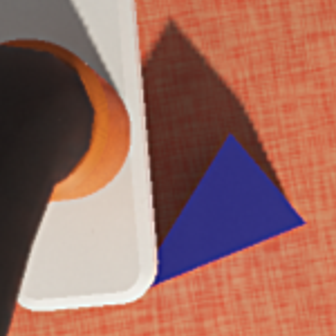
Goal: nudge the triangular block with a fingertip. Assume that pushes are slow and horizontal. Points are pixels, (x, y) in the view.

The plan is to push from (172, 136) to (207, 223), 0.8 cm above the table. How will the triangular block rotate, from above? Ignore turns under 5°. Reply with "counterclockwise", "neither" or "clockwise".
counterclockwise
